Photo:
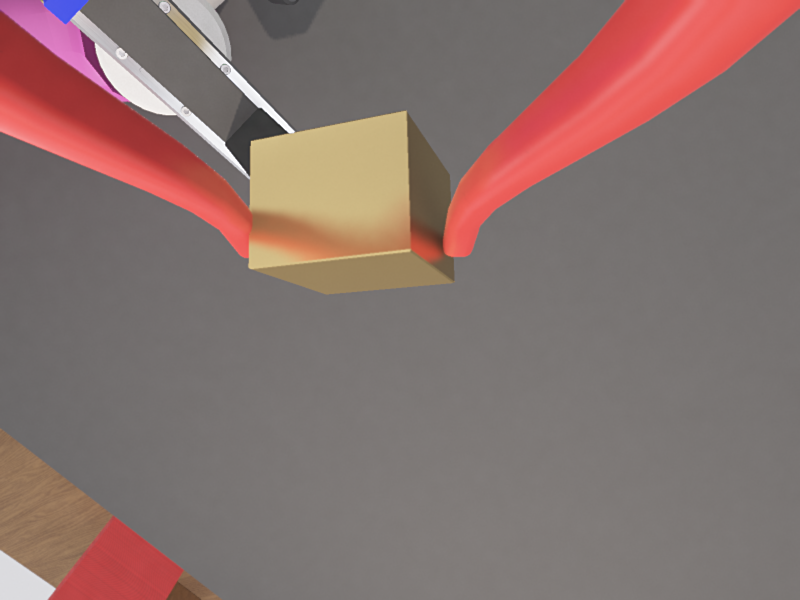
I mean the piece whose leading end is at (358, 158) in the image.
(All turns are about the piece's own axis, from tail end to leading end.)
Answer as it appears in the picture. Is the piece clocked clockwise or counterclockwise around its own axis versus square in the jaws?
counterclockwise
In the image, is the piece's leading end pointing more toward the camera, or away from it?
away
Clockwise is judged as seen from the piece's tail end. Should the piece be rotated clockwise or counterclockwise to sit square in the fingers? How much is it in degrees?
clockwise, 18.5 degrees
